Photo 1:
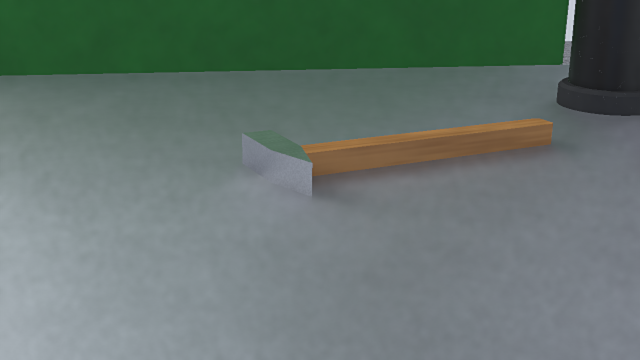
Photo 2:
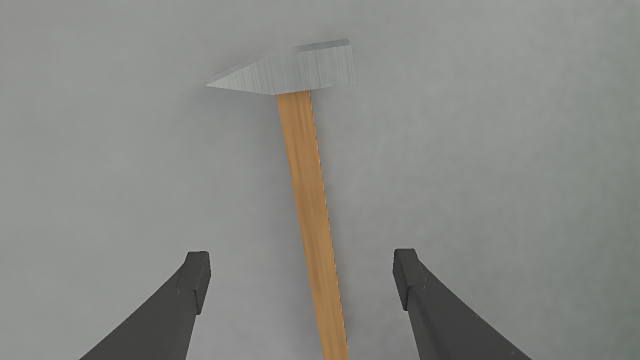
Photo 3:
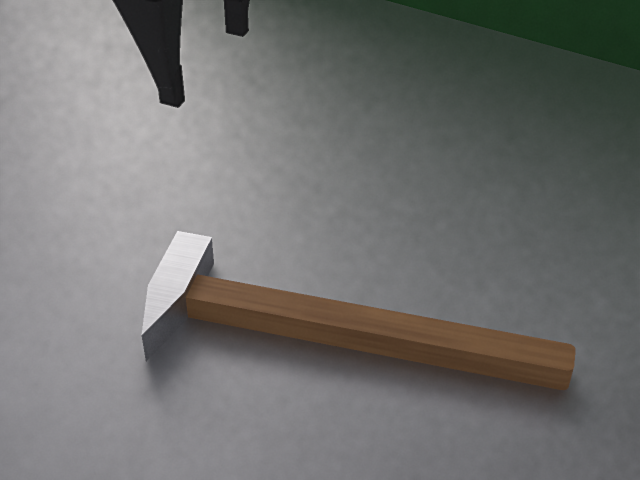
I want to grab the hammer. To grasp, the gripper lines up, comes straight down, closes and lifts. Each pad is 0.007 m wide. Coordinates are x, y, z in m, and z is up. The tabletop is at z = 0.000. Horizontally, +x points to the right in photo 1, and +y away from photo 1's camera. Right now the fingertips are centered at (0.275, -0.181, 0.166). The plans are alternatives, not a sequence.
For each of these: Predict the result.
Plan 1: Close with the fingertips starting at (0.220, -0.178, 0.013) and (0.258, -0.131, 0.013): It slips out as the fingers close.
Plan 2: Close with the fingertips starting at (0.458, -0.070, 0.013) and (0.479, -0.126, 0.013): The fingers miss it, and close on air.
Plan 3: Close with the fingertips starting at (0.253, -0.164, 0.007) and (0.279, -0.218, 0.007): It's held firmly, and lifts cleanly.
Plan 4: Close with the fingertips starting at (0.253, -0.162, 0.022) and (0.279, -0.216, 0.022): The fingers miss it, and close on air.
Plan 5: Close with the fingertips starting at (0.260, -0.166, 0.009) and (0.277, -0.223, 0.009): It's held firmly, and lifts cleanly.
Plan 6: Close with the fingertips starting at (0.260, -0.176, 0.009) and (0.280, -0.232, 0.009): It's held firmly, and lifts cleanly.
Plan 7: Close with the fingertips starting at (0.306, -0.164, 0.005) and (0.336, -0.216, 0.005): A finger hits the hammer on the way in.
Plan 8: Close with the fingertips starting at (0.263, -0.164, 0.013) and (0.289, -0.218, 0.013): It's held firmly, and lifts cleanly.
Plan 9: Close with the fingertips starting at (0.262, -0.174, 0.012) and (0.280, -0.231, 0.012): It's held firmly, and lifts cleanly.
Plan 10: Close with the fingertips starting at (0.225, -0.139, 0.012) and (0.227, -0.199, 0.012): It slips out as the fingers close.
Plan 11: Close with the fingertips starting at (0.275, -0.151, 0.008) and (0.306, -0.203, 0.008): It's held firmly, and lifts cleanly.
